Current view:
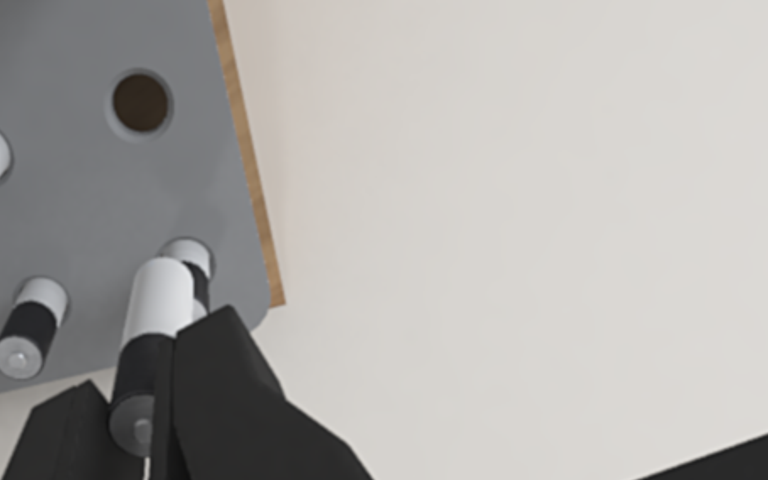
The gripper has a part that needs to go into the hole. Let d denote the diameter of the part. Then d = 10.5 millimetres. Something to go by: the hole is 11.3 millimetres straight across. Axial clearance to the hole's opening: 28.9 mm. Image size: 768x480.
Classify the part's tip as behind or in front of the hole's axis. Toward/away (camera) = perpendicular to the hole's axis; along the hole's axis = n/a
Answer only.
Behind
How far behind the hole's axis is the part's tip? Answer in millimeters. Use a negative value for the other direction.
22.1
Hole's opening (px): [139, 106]
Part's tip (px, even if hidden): [163, 284]
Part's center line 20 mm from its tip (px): [157, 337]
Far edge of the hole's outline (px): [133, 136]
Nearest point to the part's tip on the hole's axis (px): [125, 143]
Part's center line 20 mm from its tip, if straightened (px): [157, 337]
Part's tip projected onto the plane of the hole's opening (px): [170, 229]
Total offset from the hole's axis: 24.8 mm
